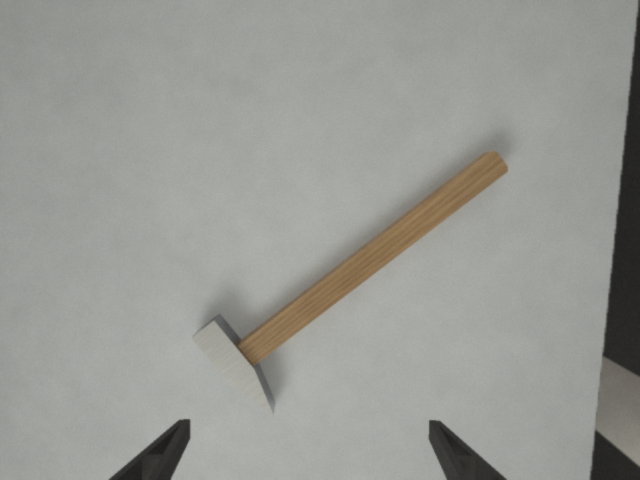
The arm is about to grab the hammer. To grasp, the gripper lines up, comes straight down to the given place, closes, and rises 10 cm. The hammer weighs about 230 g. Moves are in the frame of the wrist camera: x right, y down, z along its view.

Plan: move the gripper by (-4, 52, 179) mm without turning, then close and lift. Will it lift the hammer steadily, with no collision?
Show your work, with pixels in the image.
Open fingertips: (251, 403) and (366, 404)
Their height above the table: 12 mm
Way in: clear.
The fingers overlap it by 8 mm from their tips.
They only catch its edge, so the first finger pushes it aside.
Answer: No

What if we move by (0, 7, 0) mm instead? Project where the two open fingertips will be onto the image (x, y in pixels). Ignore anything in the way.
(190, 448) and (428, 448)

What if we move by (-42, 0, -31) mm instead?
(10, 472) and (304, 472)

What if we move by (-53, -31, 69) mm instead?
(119, 309) and (288, 310)
